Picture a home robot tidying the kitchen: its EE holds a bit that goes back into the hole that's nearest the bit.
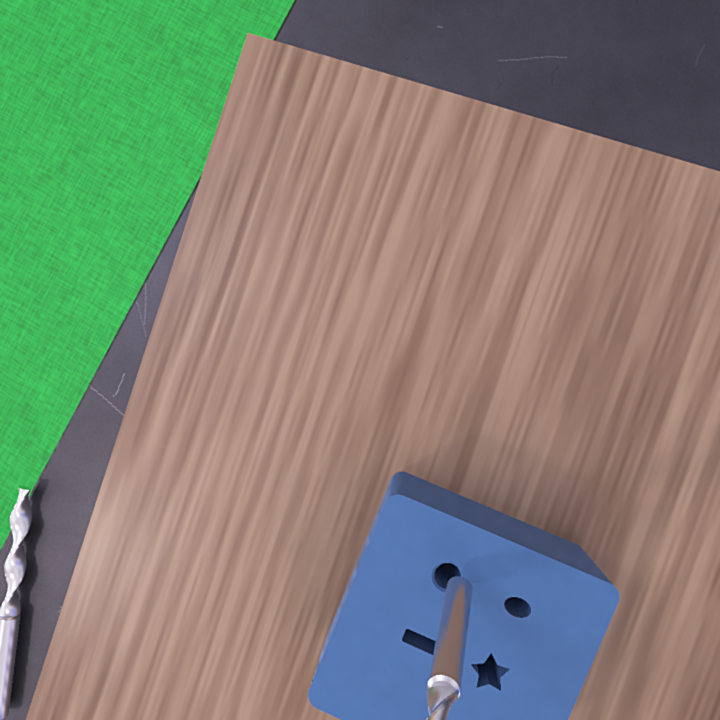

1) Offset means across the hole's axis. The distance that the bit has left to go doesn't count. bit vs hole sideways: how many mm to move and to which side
3.5 mm, left
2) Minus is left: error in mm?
3.5 mm
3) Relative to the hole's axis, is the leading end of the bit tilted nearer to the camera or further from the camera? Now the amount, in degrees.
nearer, 11°
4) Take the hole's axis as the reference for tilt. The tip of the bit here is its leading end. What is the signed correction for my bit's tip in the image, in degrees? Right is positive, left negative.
-11°
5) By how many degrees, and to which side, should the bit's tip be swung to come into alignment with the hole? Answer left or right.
11 degrees, left
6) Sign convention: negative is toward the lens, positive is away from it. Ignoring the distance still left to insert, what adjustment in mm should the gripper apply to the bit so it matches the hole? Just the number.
-0.7
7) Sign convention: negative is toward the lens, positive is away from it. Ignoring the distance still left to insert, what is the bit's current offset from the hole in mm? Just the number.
0.7
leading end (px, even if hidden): (460, 586)
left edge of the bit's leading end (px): (449, 586)
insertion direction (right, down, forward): [0.10, -0.01, 1.00]
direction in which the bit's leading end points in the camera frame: [0.25, -0.23, 0.94]
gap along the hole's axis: 7.1 mm
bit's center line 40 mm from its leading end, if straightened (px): (471, 648)
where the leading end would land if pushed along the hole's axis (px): (458, 577)
